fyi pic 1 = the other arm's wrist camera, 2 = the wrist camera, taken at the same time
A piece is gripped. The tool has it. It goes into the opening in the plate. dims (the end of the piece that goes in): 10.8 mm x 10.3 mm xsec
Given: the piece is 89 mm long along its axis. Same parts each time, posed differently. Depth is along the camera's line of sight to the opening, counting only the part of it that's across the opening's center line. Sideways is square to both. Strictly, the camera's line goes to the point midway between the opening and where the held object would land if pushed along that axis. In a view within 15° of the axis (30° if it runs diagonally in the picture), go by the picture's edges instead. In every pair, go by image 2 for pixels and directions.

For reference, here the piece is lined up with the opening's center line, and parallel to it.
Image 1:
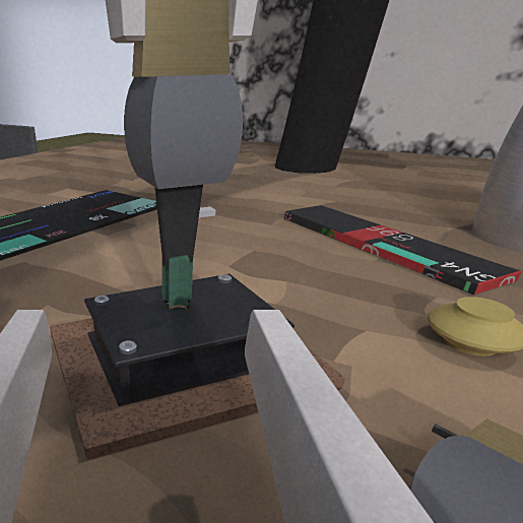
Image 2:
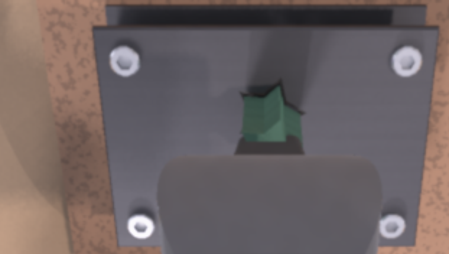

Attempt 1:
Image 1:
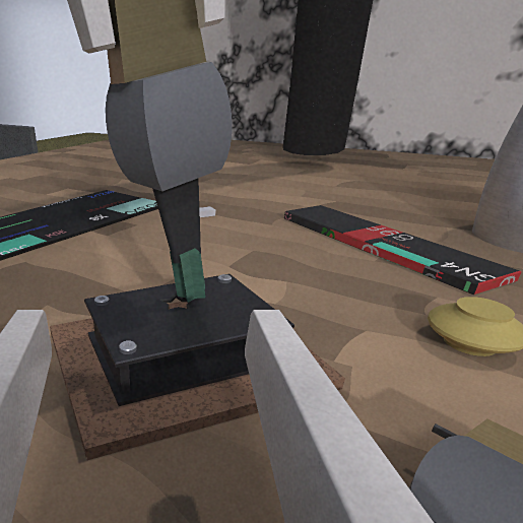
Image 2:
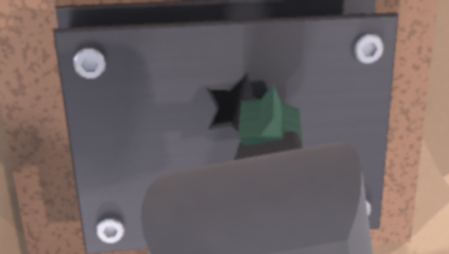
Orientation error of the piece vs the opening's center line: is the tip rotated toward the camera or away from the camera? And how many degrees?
4 degrees away

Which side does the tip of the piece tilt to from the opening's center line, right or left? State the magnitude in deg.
9 degrees right

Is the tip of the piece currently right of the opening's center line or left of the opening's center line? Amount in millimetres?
5 mm right

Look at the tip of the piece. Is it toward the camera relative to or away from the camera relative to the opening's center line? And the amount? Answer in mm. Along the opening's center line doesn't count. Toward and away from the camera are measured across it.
3 mm away

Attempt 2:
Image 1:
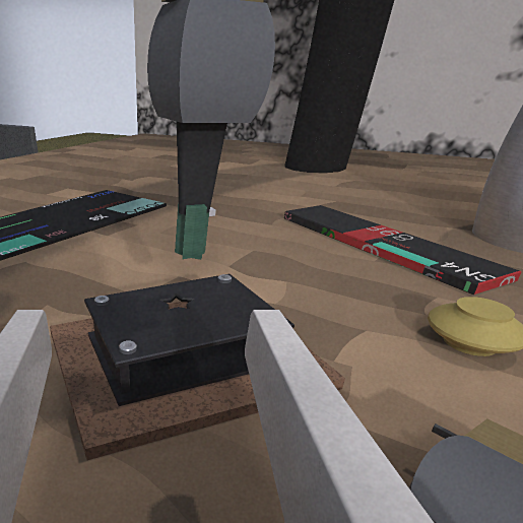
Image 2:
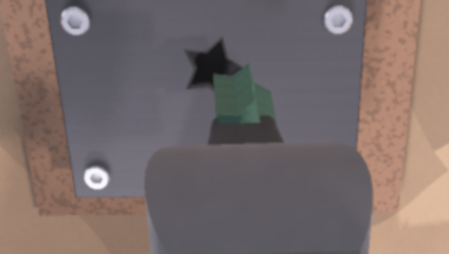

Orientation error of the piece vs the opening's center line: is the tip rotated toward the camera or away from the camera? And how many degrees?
0 degrees

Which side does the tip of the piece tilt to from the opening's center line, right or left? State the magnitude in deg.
3 degrees left

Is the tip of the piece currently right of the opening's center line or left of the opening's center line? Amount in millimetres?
5 mm right

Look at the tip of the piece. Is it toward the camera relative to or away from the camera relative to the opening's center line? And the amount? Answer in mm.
2 mm toward
